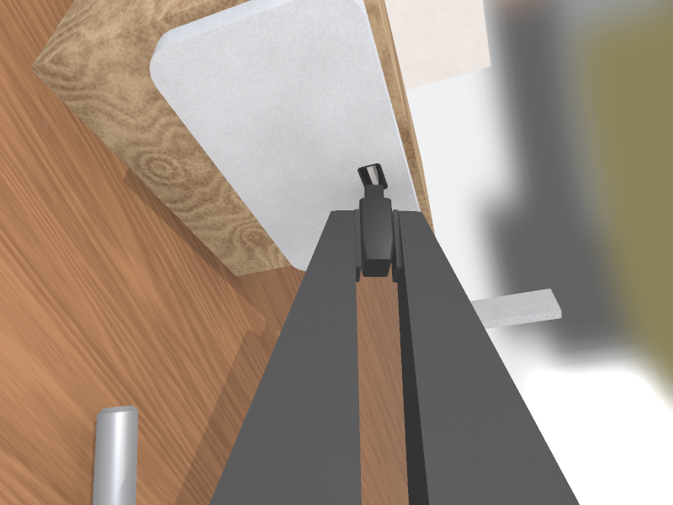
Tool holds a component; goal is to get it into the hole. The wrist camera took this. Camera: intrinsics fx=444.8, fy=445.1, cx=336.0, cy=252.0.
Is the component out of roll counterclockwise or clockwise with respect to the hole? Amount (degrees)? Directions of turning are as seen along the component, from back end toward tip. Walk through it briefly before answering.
Across its tip, its midline runs from (363, 194) to (381, 194)
Matched to the hole, that would run from (364, 196) to (381, 192)
So it's rolled about 19° clockwise
So: 19° clockwise

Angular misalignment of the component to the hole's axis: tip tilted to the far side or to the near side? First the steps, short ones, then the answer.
Tip at (372, 194)
20 mm back along its center line: (375, 248)
If it were straight, that would be at (376, 245)
The difference has a component of 3.3 px to the far side
At about 1.95 px/mm, that's 3.3 / 1.95 = 1.7 mm
Its back end leans asin(1.7 / 20) = 5° that way, so its tip points to the near side
So: near side

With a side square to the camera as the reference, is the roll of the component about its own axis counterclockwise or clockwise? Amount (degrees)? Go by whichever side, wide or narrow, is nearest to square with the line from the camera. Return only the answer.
6° clockwise

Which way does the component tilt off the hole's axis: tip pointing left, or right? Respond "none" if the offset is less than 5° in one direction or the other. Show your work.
Tip at (372, 194)
20 mm back along its center line: (375, 248)
If it were straight, that would be at (376, 245)
The difference has a component of 1.6 px left
At about 3.4 px/mm, that's 1.6 / 3.4 = 0.5 mm
Its back end leans asin(0.5 / 20) = 1° that way, so its tip points right
So: none

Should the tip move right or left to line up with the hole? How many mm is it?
0.5 mm right

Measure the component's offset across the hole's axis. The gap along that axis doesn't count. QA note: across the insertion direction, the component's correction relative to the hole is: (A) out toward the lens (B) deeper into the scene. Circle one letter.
A
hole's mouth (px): (373, 178)
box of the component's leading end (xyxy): [362, 184, 383, 203]
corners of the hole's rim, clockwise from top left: (358, 169), (378, 164), (386, 187), (368, 191)

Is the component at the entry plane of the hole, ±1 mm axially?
yes
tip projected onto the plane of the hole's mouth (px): (372, 192)
